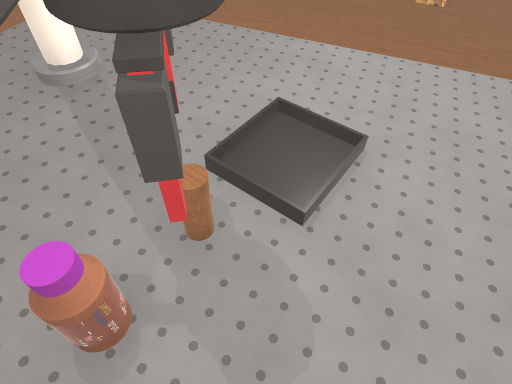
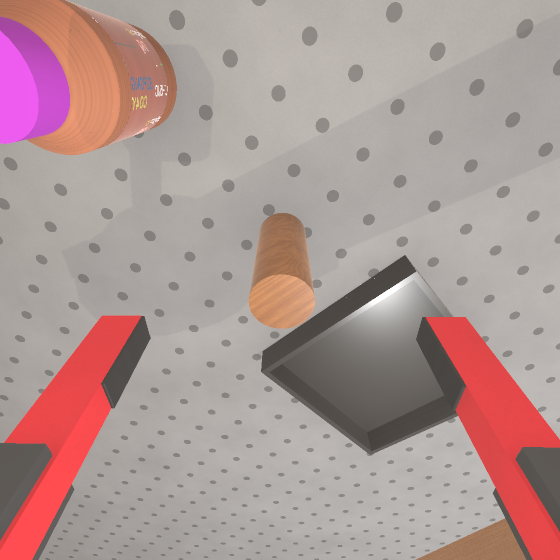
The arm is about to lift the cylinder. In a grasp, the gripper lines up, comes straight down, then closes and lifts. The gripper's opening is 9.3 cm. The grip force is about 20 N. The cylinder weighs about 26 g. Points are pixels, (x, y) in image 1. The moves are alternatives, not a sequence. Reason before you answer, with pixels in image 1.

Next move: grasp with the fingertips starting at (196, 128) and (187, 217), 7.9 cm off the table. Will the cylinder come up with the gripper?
Way in: clear.
Between the pads: nothing. They close 0.8 cm short of it.
Answer: No.

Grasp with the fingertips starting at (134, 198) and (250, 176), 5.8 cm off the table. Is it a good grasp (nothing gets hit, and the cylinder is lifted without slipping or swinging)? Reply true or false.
Way in: clear.
The fingers overlap it by 1.2 cm from their tips.
Width at the pads: 2.7 cm
Once gripped, the pads press on it head-on.
Weight: about 26 g
Center of mass: (195, 204), 0.1 cm horizontally from the middle of where it's gripped
The pads can hold that.
Answer: true

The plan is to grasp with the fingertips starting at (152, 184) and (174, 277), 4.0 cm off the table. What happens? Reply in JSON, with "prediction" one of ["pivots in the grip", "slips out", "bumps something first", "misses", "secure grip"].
Way in: clear.
Between the pads: nothing. They close 1.1 cm to the side of it.
Answer: {"prediction": "misses"}

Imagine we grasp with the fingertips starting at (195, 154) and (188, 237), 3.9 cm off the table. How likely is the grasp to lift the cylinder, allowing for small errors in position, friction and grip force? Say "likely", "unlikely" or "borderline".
Way in: clear.
The fingers overlap it by 3.1 cm from their tips.
Width at the pads: 2.8 cm
Once gripped, the pads press on it head-on.
Weight: about 26 g
Center of mass: (195, 204), 0.3 cm horizontally from the middle of where it's gripped
The pads can hold that.
Answer: likely

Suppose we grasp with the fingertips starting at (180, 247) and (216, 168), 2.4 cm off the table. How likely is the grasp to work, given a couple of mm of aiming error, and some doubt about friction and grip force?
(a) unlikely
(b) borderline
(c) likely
Way in: clear.
The fingers overlap it by 4.6 cm from their tips.
Width at the pads: 2.7 cm
Once gripped, the pads press on it head-on.
Weight: about 26 g
Center of mass: (195, 204), 0.0 cm horizontally from the middle of where it's gripped
The pads can hold that.
Answer: c

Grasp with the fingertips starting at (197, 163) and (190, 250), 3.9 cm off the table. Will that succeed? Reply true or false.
Way in: clear.
The fingers overlap it by 3.1 cm from their tips.
Width at the pads: 2.7 cm
Once gripped, the pads press on it head-on.
Weight: about 26 g
Center of mass: (195, 204), 0.0 cm horizontally from the middle of where it's gripped
The pads can hold that.
Answer: true

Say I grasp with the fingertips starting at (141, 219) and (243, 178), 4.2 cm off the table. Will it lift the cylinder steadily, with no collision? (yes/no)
Way in: clear.
The fingers overlap it by 2.9 cm from their tips.
Width at the pads: 2.7 cm
Once gripped, the pads press on it head-on.
Weight: about 26 g
Center of mass: (195, 204), 0.2 cm horizontally from the middle of where it's gripped
The pads can hold that.
Answer: yes

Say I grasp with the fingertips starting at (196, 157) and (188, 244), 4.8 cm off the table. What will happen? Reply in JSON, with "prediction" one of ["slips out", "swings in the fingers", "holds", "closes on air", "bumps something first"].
Way in: clear.
The fingers overlap it by 2.2 cm from their tips.
Width at the pads: 2.7 cm
Once gripped, the pads press on it head-on.
Weight: about 26 g
Center of mass: (195, 204), 0.0 cm horizontally from the middle of where it's gripped
The pads can hold that.
Answer: {"prediction": "holds"}
